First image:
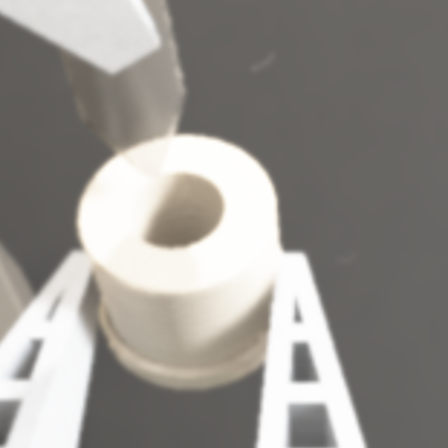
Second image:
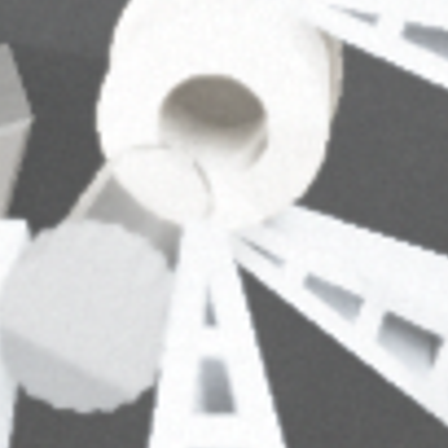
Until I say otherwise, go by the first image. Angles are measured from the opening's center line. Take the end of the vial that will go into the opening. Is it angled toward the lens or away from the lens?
Toward the lens
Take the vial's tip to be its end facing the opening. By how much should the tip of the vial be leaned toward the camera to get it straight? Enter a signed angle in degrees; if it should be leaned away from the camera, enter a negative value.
-5.9°
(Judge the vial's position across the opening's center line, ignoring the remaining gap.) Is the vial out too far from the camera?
Yes
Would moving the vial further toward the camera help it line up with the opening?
Yes
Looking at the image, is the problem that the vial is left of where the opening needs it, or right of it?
It's left of it.
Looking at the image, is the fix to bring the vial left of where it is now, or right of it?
The fix is to bring it right.
